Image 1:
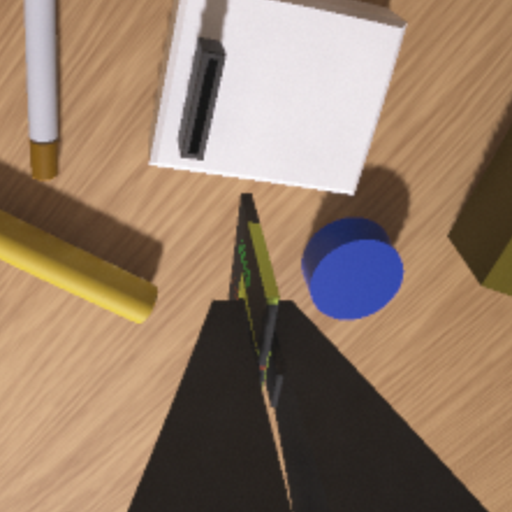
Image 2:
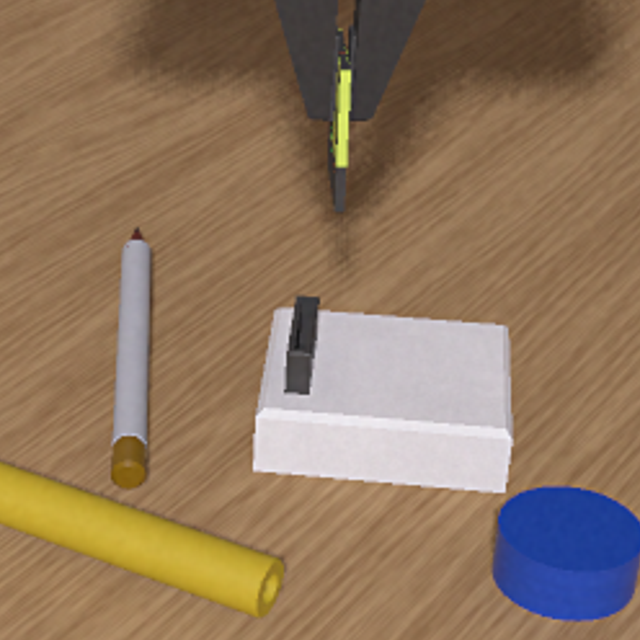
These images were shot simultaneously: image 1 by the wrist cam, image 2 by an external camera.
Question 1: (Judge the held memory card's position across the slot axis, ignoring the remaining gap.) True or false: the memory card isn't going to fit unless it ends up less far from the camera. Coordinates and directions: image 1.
True
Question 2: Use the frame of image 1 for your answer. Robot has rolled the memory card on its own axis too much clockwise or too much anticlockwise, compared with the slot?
anticlockwise
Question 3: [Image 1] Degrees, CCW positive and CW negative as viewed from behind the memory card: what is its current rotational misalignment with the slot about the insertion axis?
7°
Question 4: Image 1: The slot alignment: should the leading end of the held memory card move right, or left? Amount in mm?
0 mm
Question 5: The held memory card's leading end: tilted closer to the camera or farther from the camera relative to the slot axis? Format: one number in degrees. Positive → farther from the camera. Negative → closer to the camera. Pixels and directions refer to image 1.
1
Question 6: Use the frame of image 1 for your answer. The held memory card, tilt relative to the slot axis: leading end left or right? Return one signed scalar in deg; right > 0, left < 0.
1
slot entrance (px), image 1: (202, 107)
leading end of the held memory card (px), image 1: (239, 248)
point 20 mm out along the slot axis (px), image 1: (211, 142)
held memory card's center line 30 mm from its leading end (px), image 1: (260, 351)
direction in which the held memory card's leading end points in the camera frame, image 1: [0.00, -0.48, 0.88]
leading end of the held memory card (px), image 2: (335, 188)
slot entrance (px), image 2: (303, 323)
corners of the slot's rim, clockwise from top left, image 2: (302, 298), (312, 299), (305, 350), (294, 349)
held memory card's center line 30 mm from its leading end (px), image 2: (341, 58)
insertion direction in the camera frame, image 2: [0.00, 0.84, 0.55]
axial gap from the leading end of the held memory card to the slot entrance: 41 mm
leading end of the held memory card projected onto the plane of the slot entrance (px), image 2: (324, 350)
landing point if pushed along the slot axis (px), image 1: (216, 154)
